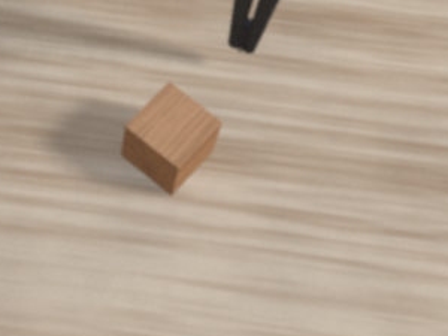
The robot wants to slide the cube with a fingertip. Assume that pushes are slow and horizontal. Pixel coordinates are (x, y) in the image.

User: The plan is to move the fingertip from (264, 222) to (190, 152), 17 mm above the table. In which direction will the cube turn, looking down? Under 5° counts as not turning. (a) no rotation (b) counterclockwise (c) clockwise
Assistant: a
